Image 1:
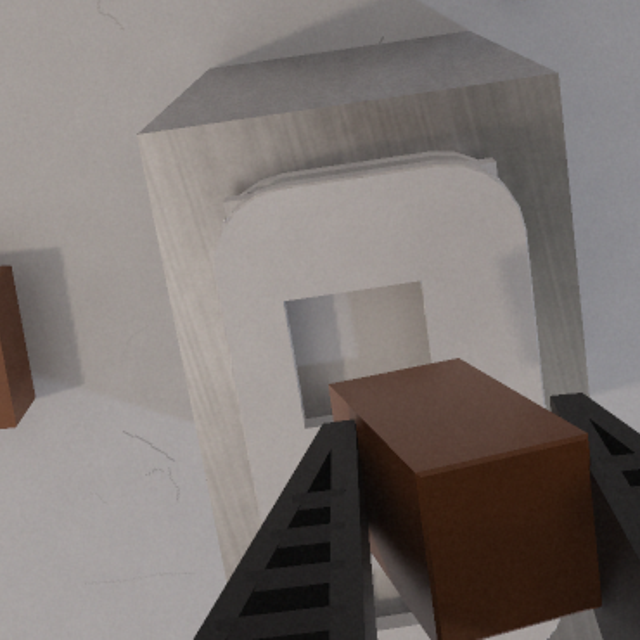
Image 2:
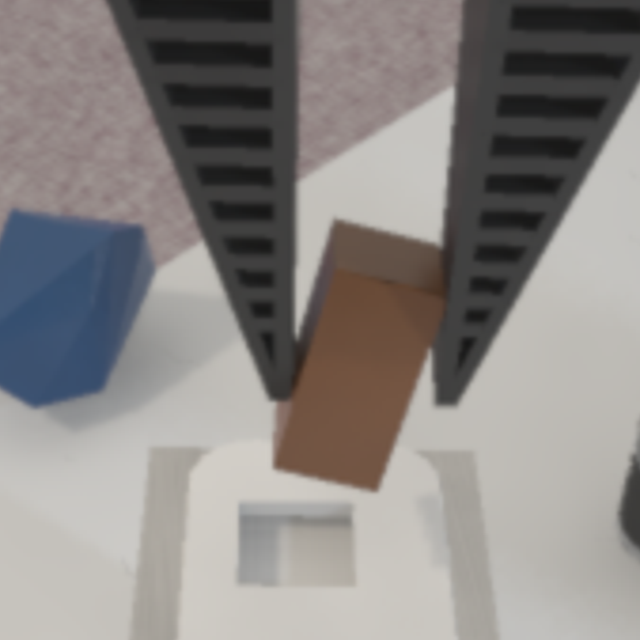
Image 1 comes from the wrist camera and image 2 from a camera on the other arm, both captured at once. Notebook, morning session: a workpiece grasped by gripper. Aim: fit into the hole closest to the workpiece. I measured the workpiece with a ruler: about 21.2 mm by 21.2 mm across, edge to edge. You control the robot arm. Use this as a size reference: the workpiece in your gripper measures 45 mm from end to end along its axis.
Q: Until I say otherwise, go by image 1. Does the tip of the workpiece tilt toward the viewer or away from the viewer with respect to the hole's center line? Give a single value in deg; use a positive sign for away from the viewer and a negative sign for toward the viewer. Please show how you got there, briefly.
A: Tip at [402, 435]
30 mm back along its center line: [469, 499]
If it were straight, that would be at [419, 539]
The difference has a component of 28.3 px toward the viewer
At about 6.97 px/mm, that's 28.3 / 6.97 = 4.1 mm
Its back end leans asin(4.1 / 30) = 8° that way, so its tip points away from the viewer
Final answer: +8
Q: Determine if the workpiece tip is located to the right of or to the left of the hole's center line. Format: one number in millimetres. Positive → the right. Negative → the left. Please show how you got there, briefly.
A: Tip at [402, 435], hole at [362, 355]
Gap along the axis ≈ 28.9 mm
Pushed straight in, it lands at [391, 366]
Its miss has a component of 27.2 px to the right
Scale that way ≈ 5.46 px/mm
Offset = 27.2 / 5.46 = 5.0 mm
Final answer: +5.0
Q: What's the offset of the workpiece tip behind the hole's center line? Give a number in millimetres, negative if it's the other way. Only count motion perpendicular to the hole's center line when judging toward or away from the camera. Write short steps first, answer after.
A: Image 1: tip at [402, 435], hole at [362, 355]
Image 2: tip at [324, 452], hole at [296, 542]
Let g be the gap along the axis, d the offset away from image 1's camera, and s the offset to the right in image 1
s ≈ 5.0 mm
In image 1 it looks 13.0 mm out along the axis: 0.37 g + 0.93 d - 0.03 s = 13.0
In image 2 it looks 18.3 mm out along the axis: 0.7 g - 0.72 d = 18.3
Solving: g = 28.9 mm, d = 2.7 mm
Final answer: +2.7
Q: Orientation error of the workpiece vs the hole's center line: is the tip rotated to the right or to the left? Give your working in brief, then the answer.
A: Tip at [402, 435]
30 mm back along its center line: [469, 499]
If it were straight, that would be at [419, 539]
The difference has a component of 55.1 px to the right
At about 7.78 px/mm, that's 55.1 / 7.78 = 7.1 mm
Its back end leans asin(7.1 / 30) = 14° that way, so its tip points to the left
Final answer: left
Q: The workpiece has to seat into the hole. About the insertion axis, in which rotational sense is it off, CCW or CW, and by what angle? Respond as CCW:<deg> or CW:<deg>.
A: CW:2
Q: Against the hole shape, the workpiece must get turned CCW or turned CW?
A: CCW
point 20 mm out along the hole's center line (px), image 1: [366, 400]
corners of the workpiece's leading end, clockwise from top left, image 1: [331, 385], [455, 360], [470, 483], [348, 512]
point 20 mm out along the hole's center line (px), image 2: [298, 474]
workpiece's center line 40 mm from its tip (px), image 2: [382, 279]
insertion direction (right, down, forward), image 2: [-0.03, 0.74, 0.67]
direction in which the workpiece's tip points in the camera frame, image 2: [-0.27, 0.80, 0.54]
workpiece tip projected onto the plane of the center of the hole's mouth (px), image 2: [319, 552]
